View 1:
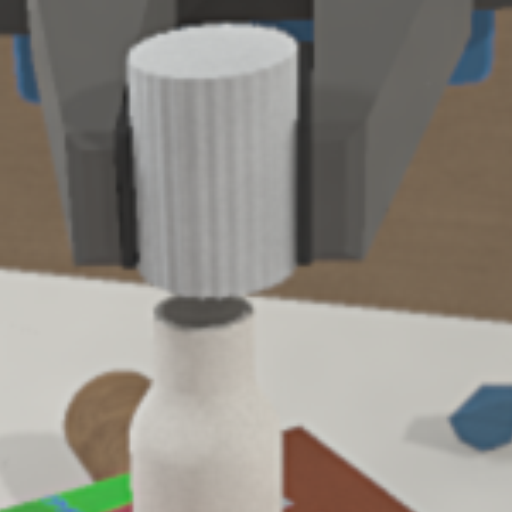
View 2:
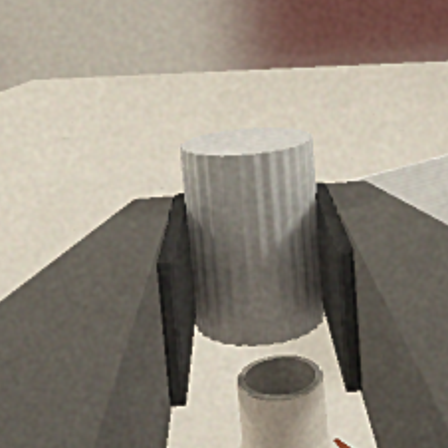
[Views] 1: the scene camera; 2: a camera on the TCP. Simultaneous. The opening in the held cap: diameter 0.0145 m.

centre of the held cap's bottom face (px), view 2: (260, 317)
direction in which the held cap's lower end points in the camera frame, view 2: [0.08, 0.99, 0.13]
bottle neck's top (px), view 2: (279, 375)
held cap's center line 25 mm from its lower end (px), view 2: (247, 157)
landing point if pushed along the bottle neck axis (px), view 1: (218, 320)
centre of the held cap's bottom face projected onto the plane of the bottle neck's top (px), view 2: (264, 365)
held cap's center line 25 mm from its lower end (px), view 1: (212, 71)
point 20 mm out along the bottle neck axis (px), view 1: (199, 163)
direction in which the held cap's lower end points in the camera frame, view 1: [0.12, 0.85, 0.51]
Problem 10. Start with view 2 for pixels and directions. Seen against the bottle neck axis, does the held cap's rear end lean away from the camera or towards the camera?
away
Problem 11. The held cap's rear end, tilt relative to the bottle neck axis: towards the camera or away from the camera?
away
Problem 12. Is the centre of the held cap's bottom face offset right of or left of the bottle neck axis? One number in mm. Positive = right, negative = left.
-2
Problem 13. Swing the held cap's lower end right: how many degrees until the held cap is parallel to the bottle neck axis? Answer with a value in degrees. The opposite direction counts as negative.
0
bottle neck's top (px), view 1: (202, 309)
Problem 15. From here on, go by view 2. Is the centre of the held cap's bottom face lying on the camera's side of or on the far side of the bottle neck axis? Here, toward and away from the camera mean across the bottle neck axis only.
far side
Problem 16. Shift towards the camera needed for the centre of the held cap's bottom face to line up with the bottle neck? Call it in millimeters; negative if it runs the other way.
3
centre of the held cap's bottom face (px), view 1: (217, 263)
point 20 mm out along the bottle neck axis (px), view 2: (269, 249)
